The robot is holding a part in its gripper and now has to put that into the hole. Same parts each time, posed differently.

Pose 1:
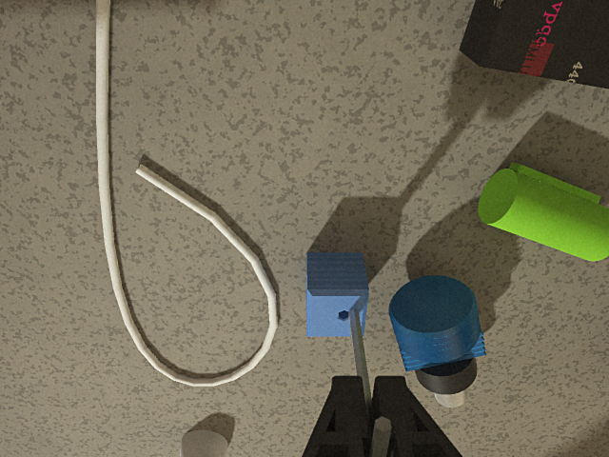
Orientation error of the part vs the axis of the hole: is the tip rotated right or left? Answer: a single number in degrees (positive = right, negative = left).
0

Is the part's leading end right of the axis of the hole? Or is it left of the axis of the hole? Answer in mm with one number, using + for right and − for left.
3
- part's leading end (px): (353, 312)
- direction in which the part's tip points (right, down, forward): [-0.01, -0.55, 0.83]
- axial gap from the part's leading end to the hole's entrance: 0 mm

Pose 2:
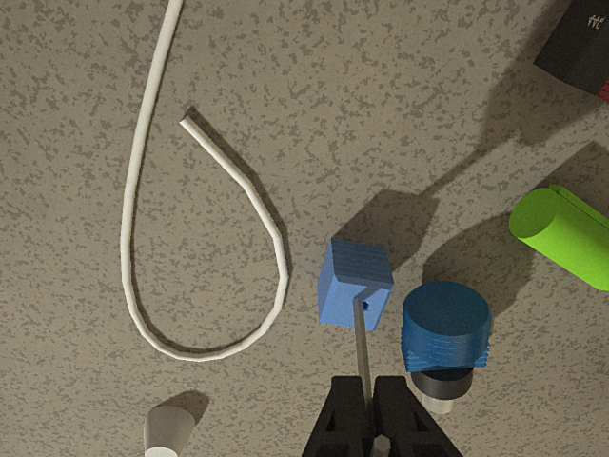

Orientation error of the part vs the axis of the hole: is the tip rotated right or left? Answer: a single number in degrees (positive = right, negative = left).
3

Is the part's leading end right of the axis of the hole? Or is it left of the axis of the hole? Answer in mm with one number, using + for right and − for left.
-2
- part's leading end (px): (357, 301)
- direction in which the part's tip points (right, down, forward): [0.01, -0.67, 0.74]
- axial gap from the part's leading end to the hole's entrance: 0 mm

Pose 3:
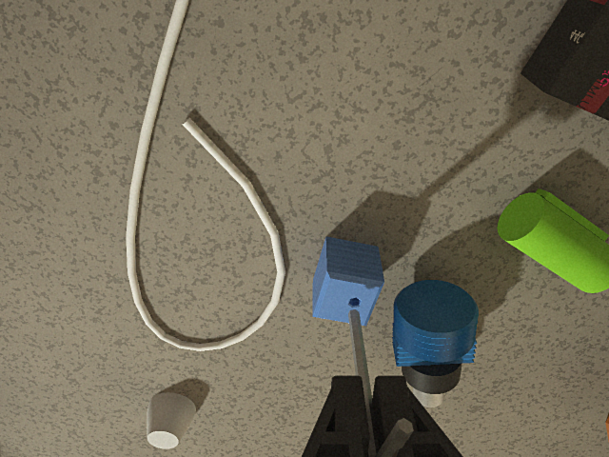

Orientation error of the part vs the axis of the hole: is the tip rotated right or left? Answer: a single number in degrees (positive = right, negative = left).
-2

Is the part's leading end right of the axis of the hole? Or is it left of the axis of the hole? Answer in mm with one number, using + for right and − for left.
-1
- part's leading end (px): (353, 312)
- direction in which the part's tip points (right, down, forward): [-0.01, -0.55, 0.83]
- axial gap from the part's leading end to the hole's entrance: 7 mm

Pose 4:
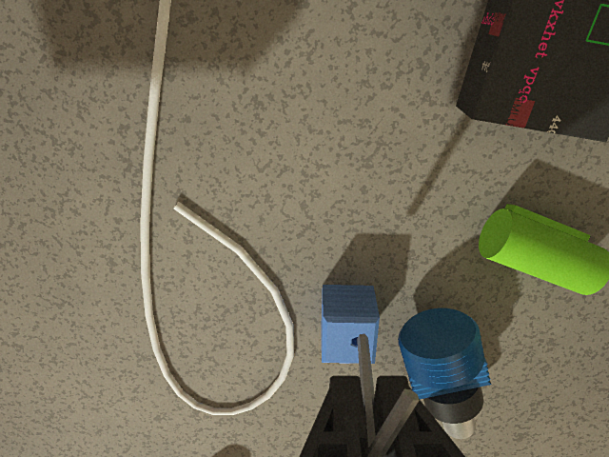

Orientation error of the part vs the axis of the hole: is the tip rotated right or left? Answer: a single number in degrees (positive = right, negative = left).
1

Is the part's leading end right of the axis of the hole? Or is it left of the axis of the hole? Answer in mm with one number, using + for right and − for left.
2
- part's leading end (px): (362, 337)
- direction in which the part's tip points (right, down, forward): [0.07, -0.29, 0.96]
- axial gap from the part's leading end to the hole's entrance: 8 mm

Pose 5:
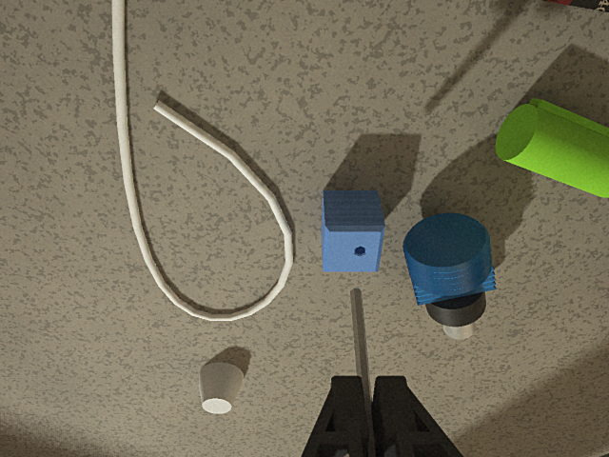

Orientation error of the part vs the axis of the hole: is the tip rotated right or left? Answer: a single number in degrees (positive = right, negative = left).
2

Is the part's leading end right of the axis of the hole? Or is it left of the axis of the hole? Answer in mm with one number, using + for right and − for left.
-3
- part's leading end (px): (355, 290)
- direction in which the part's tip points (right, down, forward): [-0.01, -0.78, 0.62]
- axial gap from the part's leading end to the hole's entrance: 17 mm

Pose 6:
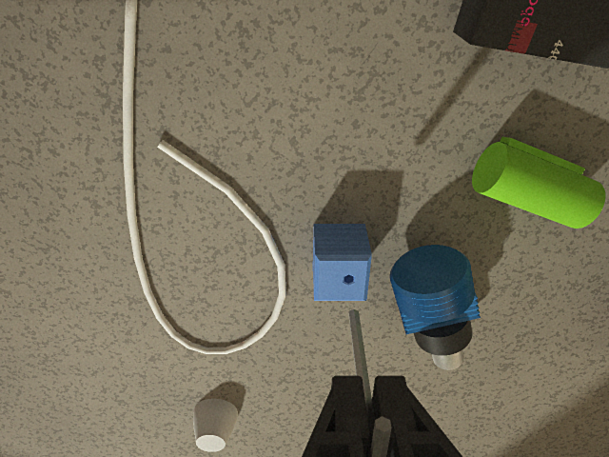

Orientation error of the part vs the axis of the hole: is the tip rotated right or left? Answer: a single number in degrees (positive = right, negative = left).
0

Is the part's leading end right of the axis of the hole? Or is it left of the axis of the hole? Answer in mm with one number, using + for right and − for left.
0
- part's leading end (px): (353, 312)
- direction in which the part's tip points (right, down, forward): [-0.01, -0.55, 0.83]
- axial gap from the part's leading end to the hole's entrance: 18 mm
